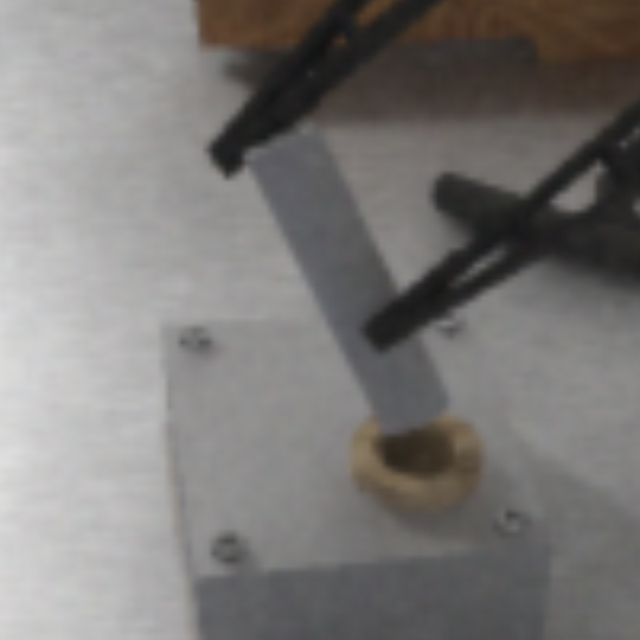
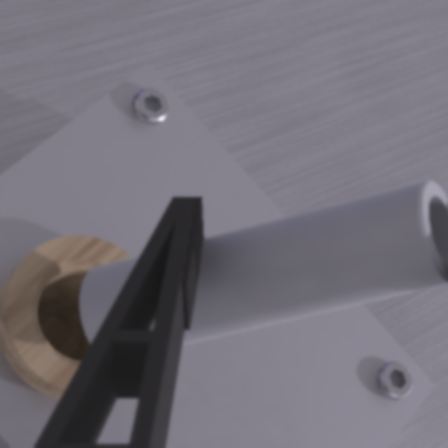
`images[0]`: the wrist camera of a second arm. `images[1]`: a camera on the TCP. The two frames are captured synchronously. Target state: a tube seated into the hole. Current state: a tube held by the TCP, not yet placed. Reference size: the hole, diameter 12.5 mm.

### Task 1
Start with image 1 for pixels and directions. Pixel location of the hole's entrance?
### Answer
(417,447)
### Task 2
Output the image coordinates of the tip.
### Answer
(417,416)
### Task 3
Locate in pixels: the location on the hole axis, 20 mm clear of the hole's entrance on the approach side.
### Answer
(420,344)
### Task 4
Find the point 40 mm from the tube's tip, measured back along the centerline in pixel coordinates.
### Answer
(301,182)
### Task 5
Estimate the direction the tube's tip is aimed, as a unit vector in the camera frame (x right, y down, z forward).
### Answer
[0.38, 0.83, 0.42]
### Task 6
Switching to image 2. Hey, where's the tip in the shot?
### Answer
(108,313)
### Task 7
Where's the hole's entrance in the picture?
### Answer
(85,312)
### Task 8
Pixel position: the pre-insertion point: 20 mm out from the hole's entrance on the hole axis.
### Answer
(144,260)
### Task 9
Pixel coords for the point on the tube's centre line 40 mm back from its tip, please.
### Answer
(387,243)
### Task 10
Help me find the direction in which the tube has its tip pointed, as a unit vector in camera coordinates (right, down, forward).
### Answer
[-0.89, 0.28, 0.36]
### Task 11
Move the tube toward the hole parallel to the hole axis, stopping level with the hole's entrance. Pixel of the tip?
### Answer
(94,324)
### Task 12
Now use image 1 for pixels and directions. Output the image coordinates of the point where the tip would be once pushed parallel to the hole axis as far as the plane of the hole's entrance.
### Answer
(416,440)
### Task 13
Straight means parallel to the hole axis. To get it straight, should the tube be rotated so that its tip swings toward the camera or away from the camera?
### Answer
Away from the camera
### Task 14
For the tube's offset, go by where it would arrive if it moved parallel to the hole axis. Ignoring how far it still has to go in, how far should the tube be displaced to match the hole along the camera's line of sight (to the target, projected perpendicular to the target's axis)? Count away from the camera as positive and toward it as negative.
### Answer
-2 mm
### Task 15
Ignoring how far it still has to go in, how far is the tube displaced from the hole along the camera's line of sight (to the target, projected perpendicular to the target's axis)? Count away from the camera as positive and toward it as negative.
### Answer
+2 mm
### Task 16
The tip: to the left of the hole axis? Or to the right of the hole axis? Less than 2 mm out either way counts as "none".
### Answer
none
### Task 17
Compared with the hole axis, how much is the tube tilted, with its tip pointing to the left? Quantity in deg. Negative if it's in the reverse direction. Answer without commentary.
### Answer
-27
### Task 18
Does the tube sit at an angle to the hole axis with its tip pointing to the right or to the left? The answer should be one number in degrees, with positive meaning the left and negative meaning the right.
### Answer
-27
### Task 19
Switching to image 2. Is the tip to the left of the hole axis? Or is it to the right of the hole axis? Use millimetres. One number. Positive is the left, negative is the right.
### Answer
-1
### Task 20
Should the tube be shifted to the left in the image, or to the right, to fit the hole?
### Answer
It should be shifted to the left.
